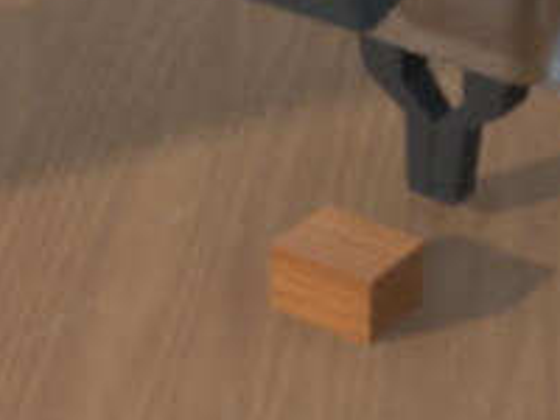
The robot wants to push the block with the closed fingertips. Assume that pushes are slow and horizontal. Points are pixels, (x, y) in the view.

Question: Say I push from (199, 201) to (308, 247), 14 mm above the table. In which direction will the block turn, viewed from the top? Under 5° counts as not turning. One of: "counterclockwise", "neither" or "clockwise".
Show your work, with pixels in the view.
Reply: In the view, it goes mostly right.
The center of mass is at (347, 274). Projected to the push's height, it's at (347, 263).
The push's line passes through the center of mass.
Pushing right, through the center of mass, slides it with almost no turn.
Answer: neither
